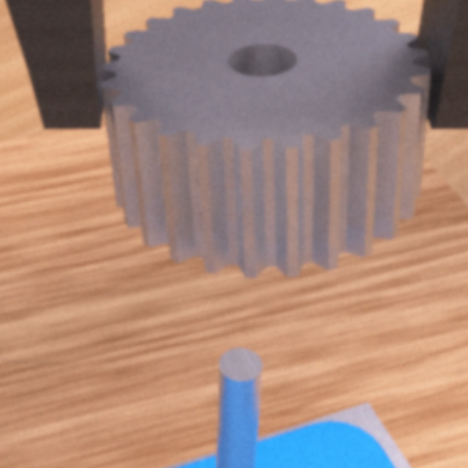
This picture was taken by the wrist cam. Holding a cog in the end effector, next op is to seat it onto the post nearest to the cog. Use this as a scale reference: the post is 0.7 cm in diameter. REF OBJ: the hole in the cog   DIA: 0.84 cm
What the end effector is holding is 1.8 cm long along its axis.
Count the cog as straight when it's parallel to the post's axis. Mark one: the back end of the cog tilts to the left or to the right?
left

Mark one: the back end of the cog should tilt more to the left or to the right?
right

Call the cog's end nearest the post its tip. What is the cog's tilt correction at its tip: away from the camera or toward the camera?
The tip needs 2° away from the camera.

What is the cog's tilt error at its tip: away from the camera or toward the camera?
The tip is off by 2° toward the camera.

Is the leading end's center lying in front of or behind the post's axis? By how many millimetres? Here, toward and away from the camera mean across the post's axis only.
in front, 4.8 mm

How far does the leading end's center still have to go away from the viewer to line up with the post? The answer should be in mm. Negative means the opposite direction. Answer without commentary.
4.8

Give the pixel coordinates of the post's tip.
(240, 364)

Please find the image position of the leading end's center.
(265, 178)

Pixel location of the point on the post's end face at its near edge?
(239, 381)

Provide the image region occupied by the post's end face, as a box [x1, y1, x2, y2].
[219, 347, 262, 381]

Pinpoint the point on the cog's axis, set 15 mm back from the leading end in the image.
(262, 78)

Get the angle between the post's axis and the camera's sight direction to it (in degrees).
41 deg

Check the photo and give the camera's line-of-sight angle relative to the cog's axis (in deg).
55 deg

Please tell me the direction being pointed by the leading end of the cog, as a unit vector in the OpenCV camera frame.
[0.07, 0.85, 0.53]

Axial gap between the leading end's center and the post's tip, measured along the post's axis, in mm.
41.7 mm

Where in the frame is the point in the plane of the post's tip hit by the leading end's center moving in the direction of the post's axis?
(252, 389)

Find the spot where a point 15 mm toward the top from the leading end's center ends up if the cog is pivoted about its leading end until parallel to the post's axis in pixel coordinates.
(271, 80)
